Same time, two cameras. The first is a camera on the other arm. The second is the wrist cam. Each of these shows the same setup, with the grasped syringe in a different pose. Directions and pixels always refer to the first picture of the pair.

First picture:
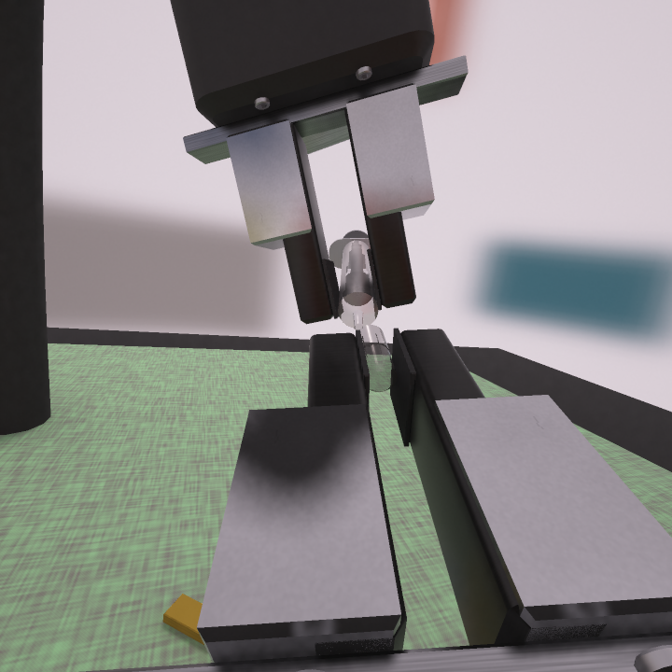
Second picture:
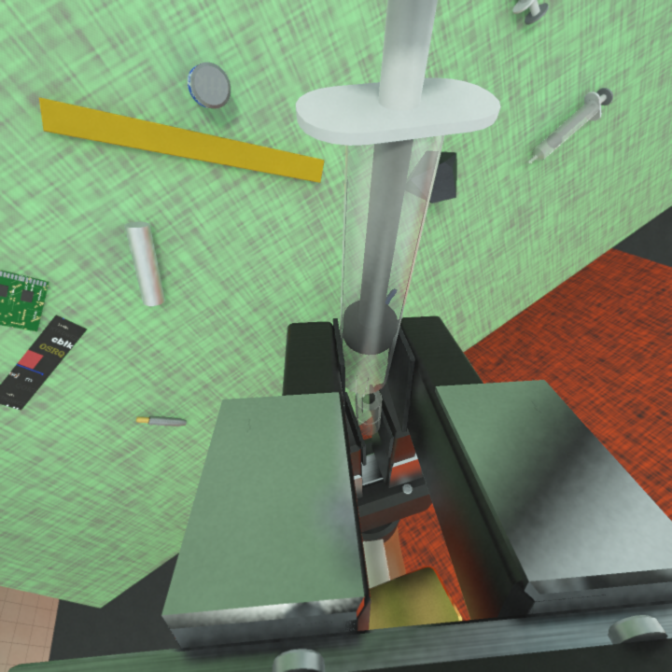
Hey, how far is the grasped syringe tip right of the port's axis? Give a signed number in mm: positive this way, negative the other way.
-2.8

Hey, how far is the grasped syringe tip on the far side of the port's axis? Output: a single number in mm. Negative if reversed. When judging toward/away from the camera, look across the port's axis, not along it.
-1.1

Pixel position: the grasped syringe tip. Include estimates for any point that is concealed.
[358, 327]

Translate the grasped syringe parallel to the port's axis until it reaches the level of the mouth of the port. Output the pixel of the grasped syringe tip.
[360, 335]

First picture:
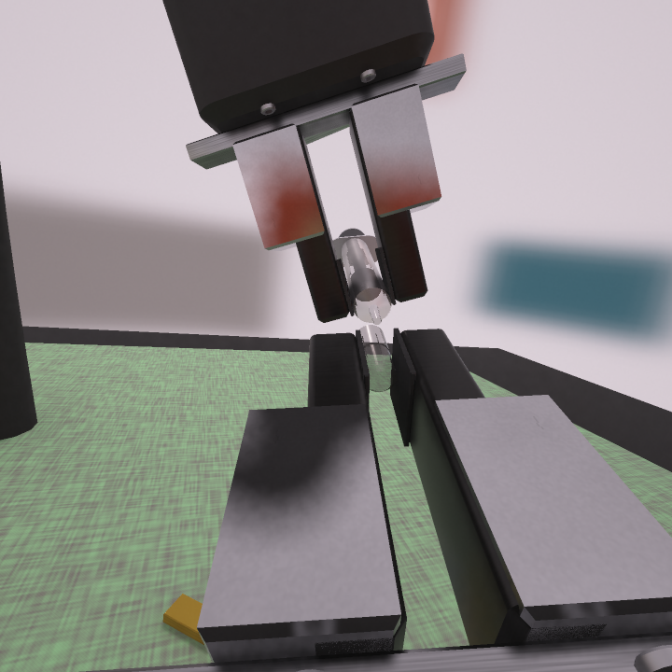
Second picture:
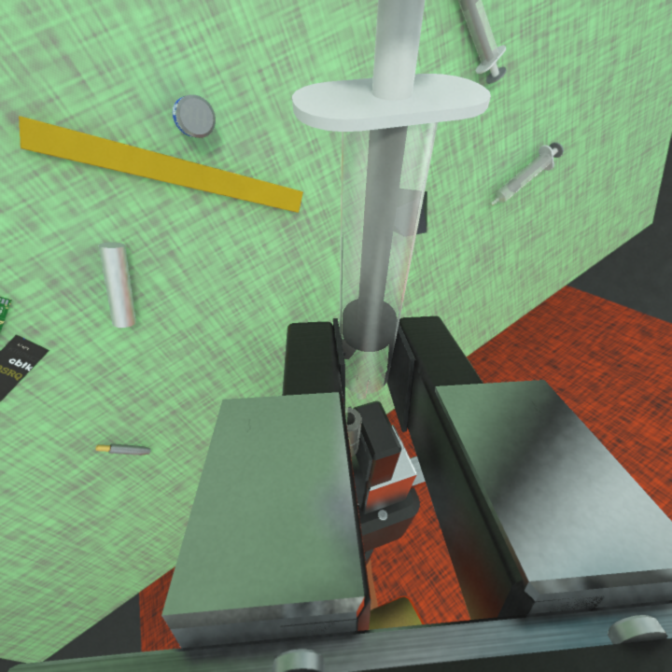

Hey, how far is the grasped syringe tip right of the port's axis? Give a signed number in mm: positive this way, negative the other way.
4.0

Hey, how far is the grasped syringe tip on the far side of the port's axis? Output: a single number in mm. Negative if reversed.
1.7

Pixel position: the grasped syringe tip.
[377, 321]

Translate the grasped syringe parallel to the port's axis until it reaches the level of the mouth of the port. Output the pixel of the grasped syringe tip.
[382, 338]

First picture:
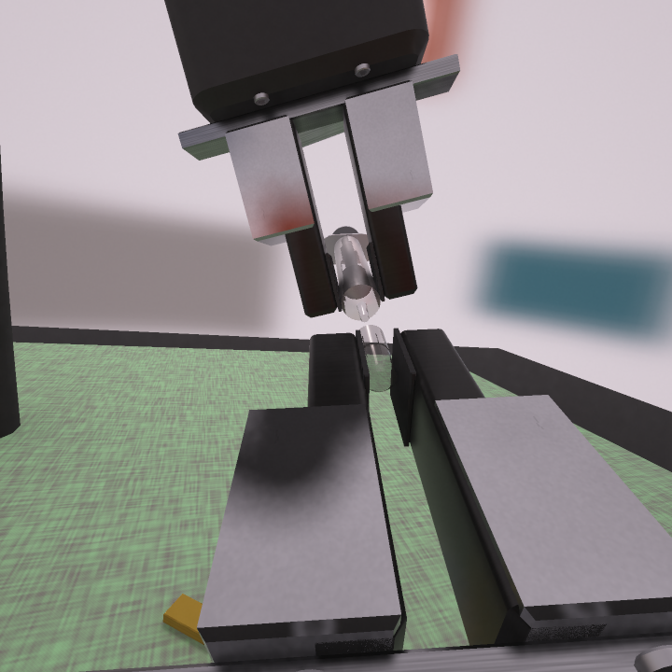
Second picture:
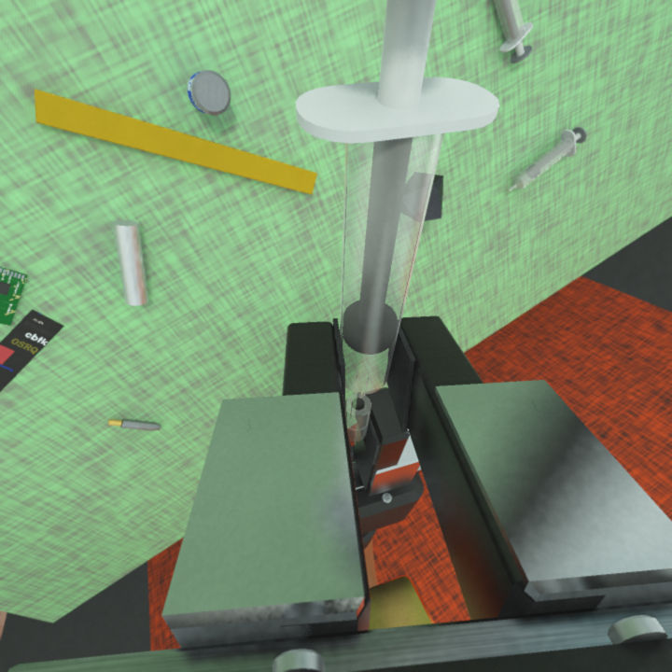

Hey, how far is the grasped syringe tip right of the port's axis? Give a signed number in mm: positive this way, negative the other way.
0.0

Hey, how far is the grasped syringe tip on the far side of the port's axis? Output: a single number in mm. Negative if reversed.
-1.7

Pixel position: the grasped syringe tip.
[364, 318]

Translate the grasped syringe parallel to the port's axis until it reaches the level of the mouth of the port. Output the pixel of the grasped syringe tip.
[368, 332]
